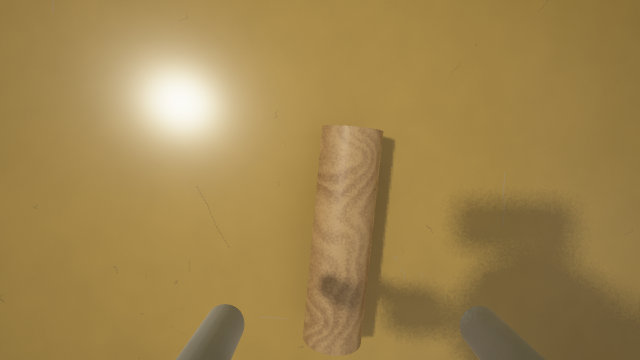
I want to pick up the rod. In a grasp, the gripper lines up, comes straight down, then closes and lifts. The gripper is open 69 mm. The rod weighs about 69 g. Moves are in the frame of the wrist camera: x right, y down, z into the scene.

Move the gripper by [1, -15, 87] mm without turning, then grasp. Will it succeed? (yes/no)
yes

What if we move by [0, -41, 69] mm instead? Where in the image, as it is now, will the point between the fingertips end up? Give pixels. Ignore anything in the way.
[339, 190]

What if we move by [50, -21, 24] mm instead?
[472, 244]
